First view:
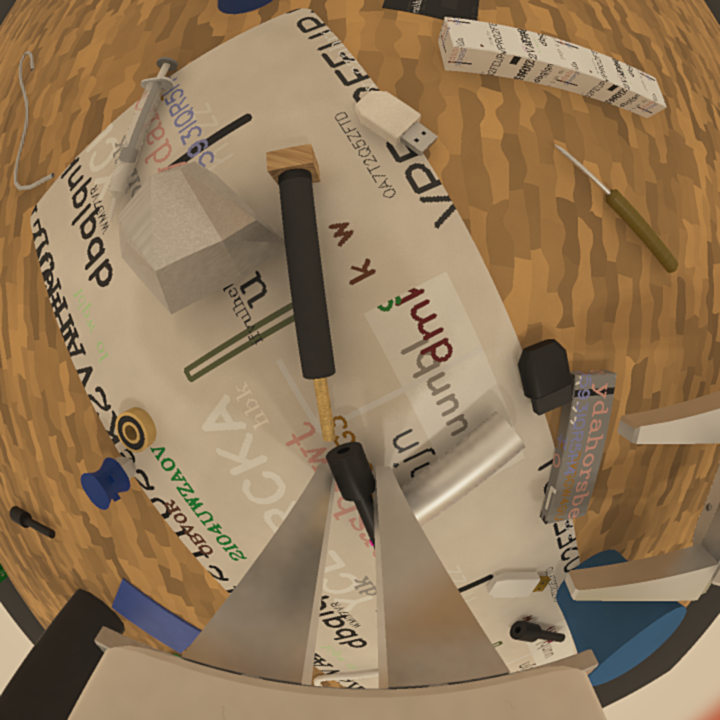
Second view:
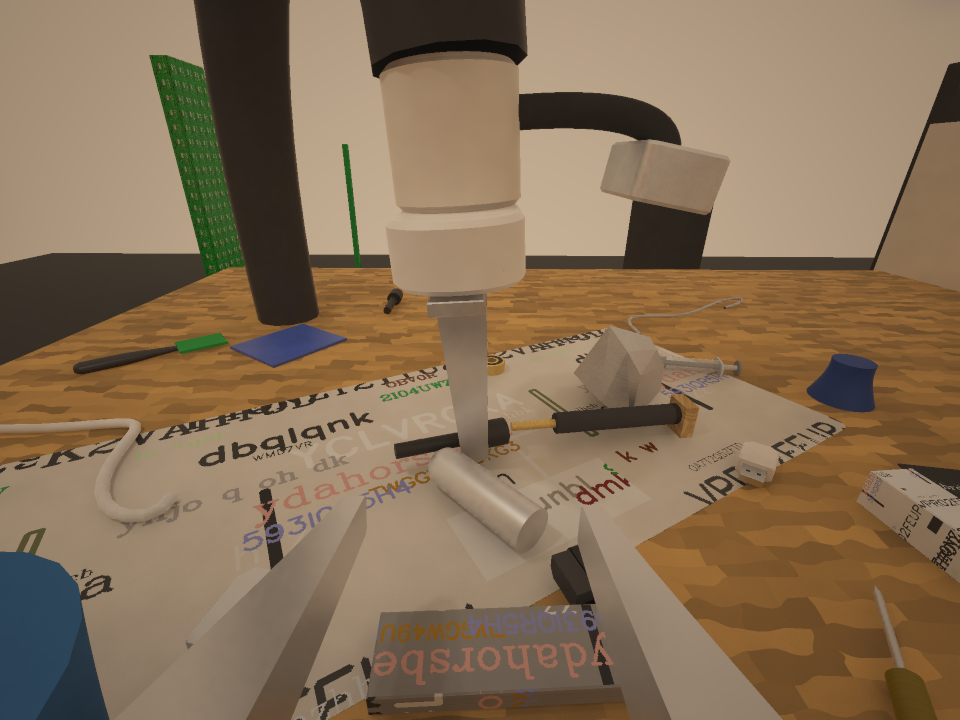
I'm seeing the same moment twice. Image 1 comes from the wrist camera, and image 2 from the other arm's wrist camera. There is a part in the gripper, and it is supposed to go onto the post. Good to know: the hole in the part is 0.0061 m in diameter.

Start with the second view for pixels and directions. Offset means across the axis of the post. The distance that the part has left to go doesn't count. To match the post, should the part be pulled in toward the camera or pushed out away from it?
Pushed out
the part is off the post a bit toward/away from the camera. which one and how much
toward, 5.0 mm
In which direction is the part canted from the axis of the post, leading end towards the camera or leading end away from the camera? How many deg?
10.3 deg away
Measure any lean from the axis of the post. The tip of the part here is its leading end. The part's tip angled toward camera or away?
away
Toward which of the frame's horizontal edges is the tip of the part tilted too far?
Toward the top edge
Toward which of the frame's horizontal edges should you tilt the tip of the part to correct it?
Toward the bottom edge
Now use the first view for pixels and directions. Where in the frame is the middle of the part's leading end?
(343, 450)
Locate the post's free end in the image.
(329, 438)
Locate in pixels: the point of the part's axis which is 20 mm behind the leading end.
(358, 488)
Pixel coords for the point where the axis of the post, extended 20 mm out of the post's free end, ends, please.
(336, 478)
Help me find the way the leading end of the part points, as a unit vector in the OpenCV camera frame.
[-0.32, -0.94, -0.14]
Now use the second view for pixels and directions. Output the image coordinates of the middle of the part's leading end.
(504, 430)
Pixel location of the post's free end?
(511, 426)
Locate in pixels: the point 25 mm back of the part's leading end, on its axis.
(465, 438)
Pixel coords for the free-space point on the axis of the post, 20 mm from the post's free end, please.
(479, 429)
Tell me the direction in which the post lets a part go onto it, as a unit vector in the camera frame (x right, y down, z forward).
[0.99, -0.06, 0.14]
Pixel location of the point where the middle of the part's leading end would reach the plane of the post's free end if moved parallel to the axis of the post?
(513, 429)
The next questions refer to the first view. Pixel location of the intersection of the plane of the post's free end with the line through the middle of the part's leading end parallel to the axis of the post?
(341, 438)
